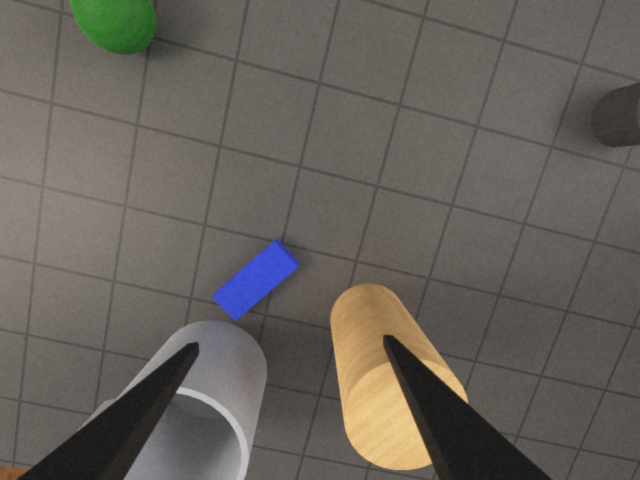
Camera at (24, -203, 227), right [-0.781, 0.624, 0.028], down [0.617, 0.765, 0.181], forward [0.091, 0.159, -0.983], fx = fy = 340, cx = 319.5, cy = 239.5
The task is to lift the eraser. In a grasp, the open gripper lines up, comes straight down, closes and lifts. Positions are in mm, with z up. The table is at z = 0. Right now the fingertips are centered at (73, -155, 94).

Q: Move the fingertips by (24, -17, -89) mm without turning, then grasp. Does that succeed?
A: Yes

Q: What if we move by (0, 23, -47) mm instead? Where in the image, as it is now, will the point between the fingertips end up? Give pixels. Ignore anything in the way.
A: (323, 332)

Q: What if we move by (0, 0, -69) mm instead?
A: (297, 289)

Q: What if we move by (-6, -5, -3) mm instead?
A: (296, 323)

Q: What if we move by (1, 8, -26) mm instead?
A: (302, 330)

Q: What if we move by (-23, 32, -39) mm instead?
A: (366, 326)

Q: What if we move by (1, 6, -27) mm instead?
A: (300, 327)

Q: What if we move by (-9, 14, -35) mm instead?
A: (326, 319)

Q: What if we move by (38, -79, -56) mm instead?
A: (154, 233)
